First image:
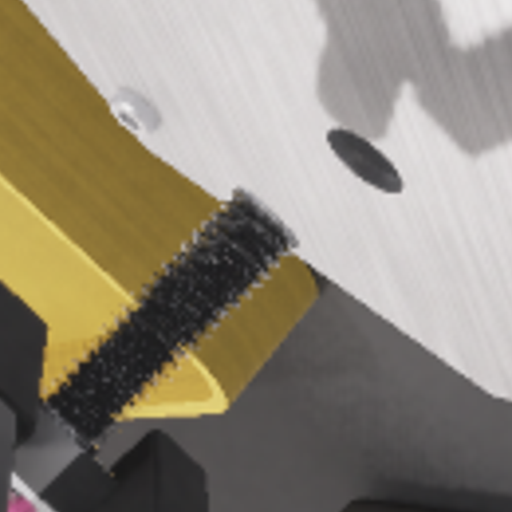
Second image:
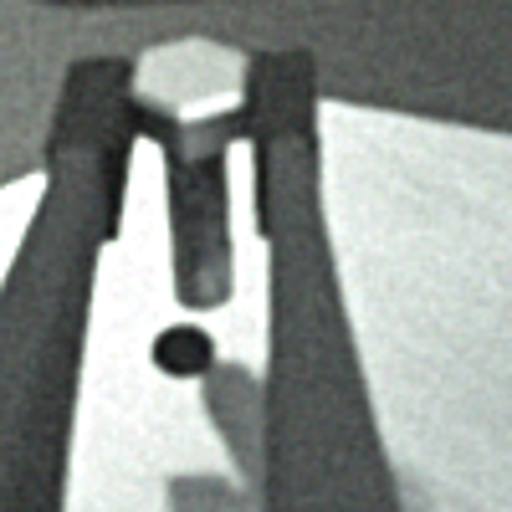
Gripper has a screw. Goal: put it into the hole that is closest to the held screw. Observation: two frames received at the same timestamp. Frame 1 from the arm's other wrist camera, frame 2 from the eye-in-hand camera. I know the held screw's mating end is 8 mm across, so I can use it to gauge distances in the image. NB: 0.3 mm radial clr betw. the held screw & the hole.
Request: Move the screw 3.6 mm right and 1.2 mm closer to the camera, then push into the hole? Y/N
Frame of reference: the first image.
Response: No. Tilt the screw's back end 4° right and 12° closer to the camera, pivoting on its tip. Then make that move, and guide it straight in.
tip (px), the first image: (269, 214)
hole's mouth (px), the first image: (364, 161)
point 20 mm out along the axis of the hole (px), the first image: (229, 326)
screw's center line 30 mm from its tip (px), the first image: (33, 457)
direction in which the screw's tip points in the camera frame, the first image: [0.69, -0.71, 0.11]
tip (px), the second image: (203, 293)
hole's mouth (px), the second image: (182, 350)
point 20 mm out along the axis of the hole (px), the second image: (169, 257)
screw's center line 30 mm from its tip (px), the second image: (191, 92)
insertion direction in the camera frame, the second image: [0.00, 0.69, 0.72]
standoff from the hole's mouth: 9.3 mm
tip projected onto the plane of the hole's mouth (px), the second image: (208, 334)
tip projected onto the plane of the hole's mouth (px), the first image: (331, 139)
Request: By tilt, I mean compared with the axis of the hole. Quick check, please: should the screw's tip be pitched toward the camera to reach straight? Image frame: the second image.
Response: No
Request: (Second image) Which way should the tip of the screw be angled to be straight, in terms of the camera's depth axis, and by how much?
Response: Away from the camera, 12°
